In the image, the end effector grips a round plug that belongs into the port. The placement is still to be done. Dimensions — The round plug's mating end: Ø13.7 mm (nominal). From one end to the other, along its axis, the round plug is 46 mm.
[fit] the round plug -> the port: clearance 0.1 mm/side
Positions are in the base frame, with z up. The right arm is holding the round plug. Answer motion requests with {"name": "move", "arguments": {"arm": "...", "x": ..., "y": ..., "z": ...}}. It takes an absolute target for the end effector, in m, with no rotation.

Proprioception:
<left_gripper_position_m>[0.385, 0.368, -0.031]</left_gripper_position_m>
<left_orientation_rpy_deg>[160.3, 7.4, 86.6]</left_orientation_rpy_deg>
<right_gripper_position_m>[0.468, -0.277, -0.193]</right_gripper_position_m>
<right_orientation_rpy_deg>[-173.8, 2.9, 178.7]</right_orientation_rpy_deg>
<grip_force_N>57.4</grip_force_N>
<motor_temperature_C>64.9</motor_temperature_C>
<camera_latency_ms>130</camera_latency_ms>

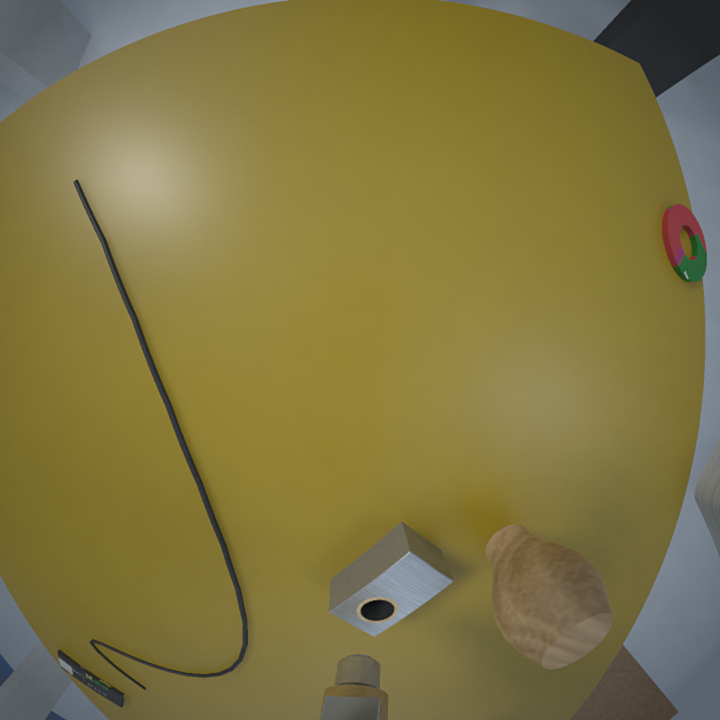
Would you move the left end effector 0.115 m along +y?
{"name": "move", "arguments": {"arm": "left", "x": 0.385, "y": 0.483, "z": -0.031}}

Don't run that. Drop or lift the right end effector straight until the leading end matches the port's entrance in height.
{"name": "move", "arguments": {"arm": "right", "x": 0.468, "y": -0.277, "z": -0.224}}
